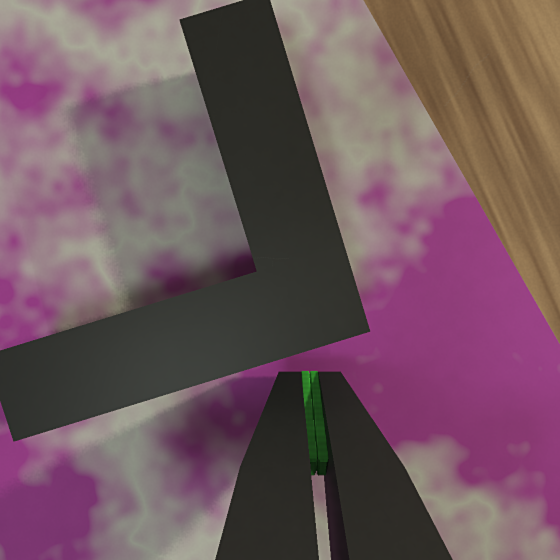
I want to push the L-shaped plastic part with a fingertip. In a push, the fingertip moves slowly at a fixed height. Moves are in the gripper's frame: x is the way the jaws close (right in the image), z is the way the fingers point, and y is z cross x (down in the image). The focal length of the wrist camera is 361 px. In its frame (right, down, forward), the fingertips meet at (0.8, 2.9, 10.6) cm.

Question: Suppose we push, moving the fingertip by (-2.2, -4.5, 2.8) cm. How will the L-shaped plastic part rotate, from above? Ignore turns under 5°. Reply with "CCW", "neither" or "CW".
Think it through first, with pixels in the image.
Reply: The push goes from (308, 378) to (233, 196).
In the image, it goes mostly up.
The center of mass is at (220, 259). Projected to the push's height, it's at (224, 260).
The push's line passes right of the center of mass.
Pushing up, right of the center of mass, turns it counterclockwise.
Answer: CCW
